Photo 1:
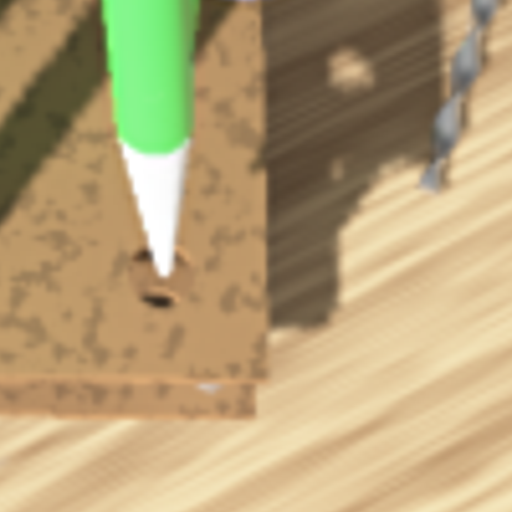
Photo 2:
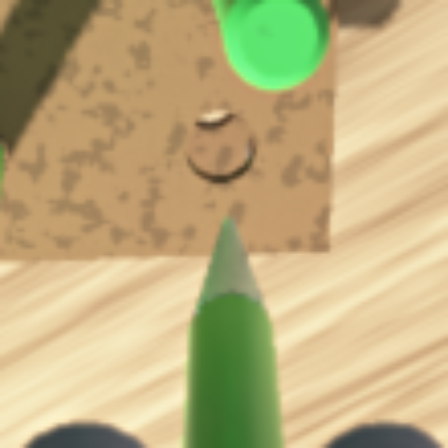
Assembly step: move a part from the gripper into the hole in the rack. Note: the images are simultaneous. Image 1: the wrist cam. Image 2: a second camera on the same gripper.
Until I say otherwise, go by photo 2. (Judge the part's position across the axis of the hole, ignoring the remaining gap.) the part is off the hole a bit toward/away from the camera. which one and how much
away, 3.3 mm
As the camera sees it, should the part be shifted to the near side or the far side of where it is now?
the near side
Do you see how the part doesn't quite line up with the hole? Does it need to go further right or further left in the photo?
It needs to go further right.
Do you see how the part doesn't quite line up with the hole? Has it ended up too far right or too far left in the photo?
It's ended up too far left.
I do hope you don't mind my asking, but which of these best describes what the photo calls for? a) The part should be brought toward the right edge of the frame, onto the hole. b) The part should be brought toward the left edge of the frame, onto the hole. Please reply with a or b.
a
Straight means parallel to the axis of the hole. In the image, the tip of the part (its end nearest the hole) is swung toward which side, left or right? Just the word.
right
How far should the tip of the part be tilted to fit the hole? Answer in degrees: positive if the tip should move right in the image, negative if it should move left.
-3°
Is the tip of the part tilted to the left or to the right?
The tip is tilted to the right.
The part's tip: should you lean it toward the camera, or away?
toward
